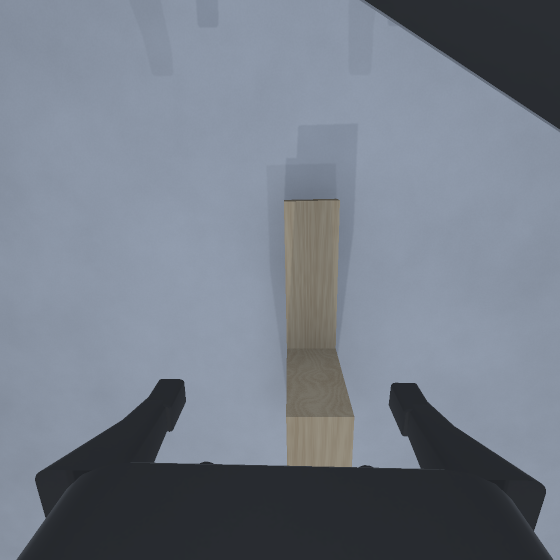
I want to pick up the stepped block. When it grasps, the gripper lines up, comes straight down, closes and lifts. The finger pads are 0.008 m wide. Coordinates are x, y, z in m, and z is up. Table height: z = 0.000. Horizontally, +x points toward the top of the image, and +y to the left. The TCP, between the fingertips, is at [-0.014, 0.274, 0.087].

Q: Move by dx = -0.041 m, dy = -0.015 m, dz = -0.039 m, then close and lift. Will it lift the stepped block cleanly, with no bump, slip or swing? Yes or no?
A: Yes
